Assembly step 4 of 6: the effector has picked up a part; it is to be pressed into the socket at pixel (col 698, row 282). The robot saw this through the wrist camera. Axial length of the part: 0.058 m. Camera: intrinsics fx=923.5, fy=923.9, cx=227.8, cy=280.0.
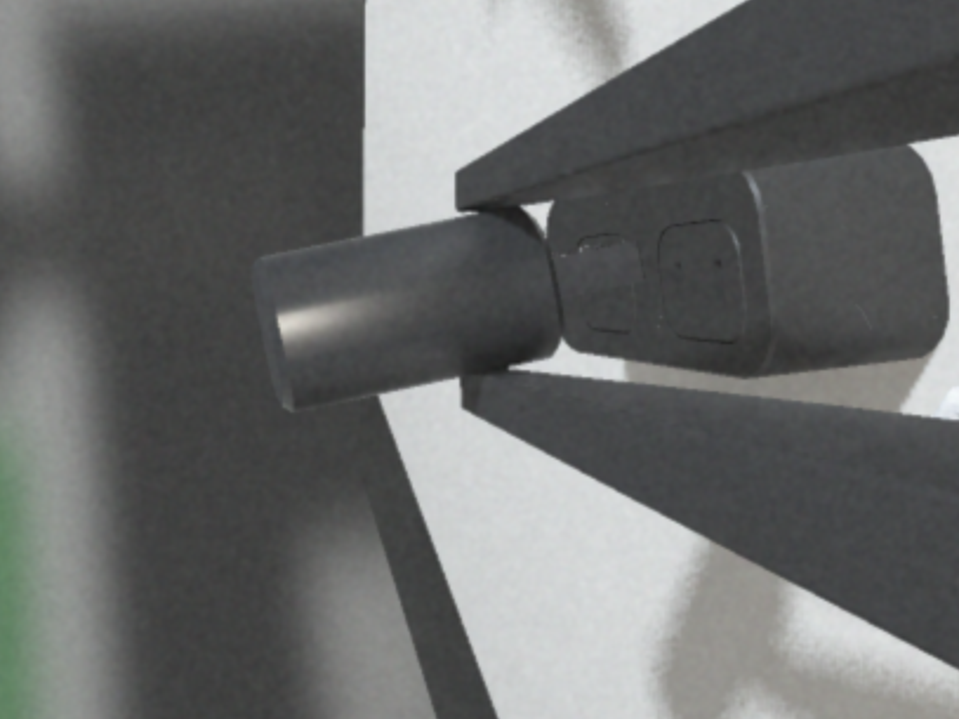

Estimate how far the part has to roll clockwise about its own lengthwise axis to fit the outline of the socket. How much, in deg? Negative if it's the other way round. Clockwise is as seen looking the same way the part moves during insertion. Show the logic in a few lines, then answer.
Across its leading end, its midline runs from (617,242) to (625,281)
Matched to the socket, that would run from (617,242) to (625,281)
So it's rolled about 0°
Final answer: 0
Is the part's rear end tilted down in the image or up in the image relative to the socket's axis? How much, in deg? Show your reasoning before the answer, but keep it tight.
Leading end at (621,261)
50 mm back along its center line: (313,325)
If it were straight, that would be at (309,296)
The difference has a component of 29.0 px down in the image
At about 6.4 px/mm, that's 29.0 / 6.4 = 4.5 mm
Its rear end leans asin(4.5 / 50) = 5° that way, so its leading end points up in the image
Final answer: 5° down
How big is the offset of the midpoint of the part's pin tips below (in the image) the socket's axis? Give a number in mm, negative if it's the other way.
-4.8
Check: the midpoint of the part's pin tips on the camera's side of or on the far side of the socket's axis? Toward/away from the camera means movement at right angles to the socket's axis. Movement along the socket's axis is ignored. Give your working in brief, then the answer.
Leading end at (621,261), socket at (698,282)
Gap along the axis ≈ 21.4 mm
Pushed straight in, it lands at (751,246)
Its miss has a component of 57.4 px towards the camera
Scale that way ≈ 3.44 px/mm
Offset = 57.4 / 3.44 = 16.7 mm
Final answer: camera's side
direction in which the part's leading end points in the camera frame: [0.98, -0.20, 0.03]
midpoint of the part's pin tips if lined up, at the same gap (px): (580,295)
